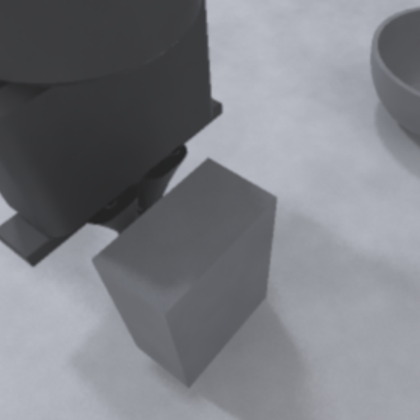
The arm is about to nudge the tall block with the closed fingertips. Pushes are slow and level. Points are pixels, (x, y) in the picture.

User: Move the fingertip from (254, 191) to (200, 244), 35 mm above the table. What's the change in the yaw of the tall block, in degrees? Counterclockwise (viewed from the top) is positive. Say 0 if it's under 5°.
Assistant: 19
